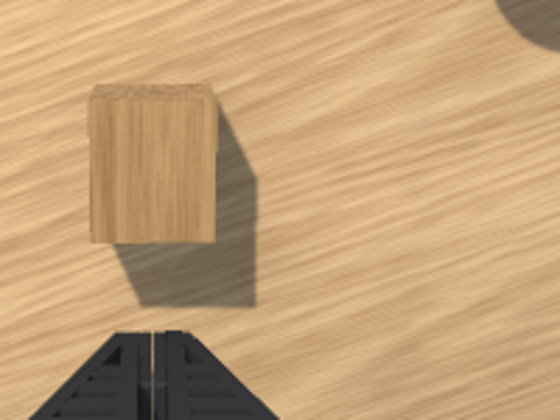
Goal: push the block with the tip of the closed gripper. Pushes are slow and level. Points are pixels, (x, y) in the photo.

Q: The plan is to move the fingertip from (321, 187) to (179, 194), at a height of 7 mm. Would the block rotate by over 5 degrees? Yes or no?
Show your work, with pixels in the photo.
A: In the photo, it goes mostly left.
The center of mass is at (152, 159).
The push's line passes below the center of mass.
Pushing left, below the center of mass, turns it clockwise.
Answer: Yes
